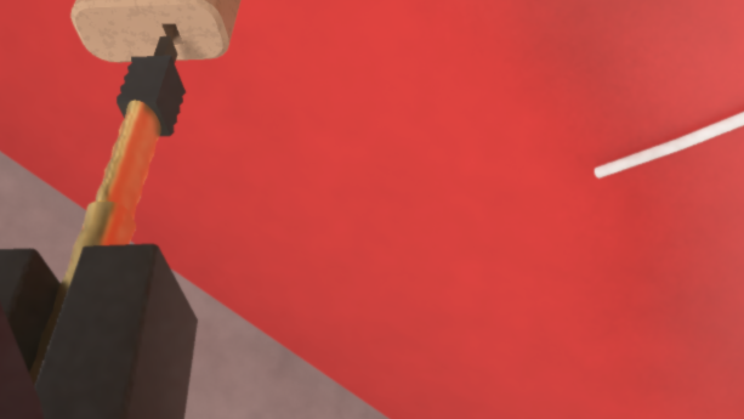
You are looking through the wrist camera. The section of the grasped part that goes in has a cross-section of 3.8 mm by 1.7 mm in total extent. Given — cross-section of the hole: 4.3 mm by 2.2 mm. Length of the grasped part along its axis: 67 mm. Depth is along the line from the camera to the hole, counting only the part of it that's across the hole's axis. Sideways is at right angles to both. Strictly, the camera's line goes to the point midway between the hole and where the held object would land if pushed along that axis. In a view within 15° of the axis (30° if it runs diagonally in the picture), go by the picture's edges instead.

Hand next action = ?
It's lined up and straight, so slide it straight in.
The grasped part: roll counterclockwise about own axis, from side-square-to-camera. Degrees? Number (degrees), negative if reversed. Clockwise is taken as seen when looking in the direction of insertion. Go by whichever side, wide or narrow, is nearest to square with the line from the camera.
30
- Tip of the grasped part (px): [169, 44]
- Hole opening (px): [172, 34]
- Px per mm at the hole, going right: 6.6
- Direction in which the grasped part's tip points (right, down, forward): [-0.03, -0.77, 0.64]
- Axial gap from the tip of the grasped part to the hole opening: 2.6 mm
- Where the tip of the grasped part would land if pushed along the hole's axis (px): [172, 34]
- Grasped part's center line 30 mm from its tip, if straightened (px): [123, 182]
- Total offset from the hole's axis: 0.0 mm
